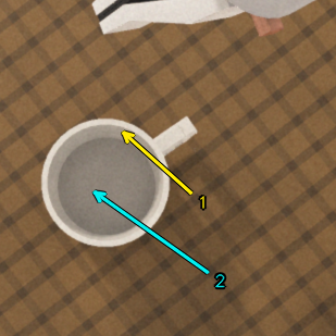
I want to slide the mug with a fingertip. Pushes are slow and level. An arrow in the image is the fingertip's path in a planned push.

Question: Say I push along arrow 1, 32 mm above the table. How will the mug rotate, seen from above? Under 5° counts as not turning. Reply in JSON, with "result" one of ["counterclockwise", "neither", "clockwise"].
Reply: {"result": "counterclockwise"}
